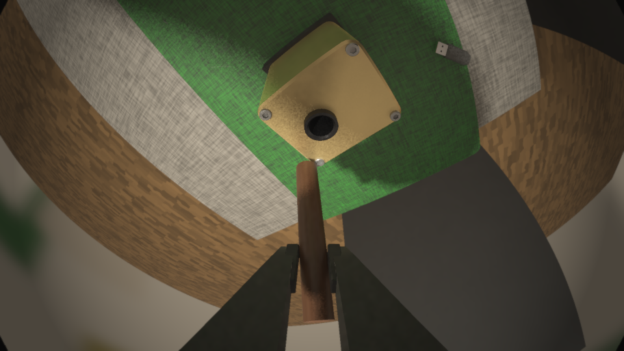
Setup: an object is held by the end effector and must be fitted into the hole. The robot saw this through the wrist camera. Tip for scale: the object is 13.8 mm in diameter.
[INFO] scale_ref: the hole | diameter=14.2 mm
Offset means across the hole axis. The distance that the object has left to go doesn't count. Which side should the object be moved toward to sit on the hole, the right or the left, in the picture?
right
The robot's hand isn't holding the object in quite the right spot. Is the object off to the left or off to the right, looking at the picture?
It's off to the left.
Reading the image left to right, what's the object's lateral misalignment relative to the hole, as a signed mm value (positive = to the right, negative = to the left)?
-11.9 mm
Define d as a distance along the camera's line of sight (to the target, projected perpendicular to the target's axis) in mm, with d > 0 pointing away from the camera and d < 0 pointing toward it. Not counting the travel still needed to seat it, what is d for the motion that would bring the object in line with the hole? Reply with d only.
-30.8
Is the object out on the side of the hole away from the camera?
Yes
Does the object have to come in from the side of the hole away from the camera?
Yes
